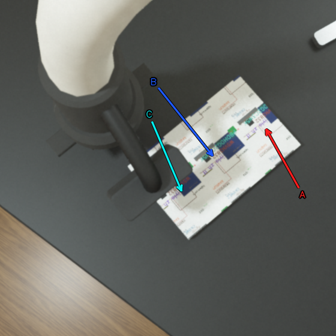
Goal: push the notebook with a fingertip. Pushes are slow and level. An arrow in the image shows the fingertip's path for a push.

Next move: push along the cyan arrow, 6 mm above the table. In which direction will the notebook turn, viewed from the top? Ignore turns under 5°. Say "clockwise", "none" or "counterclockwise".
counterclockwise
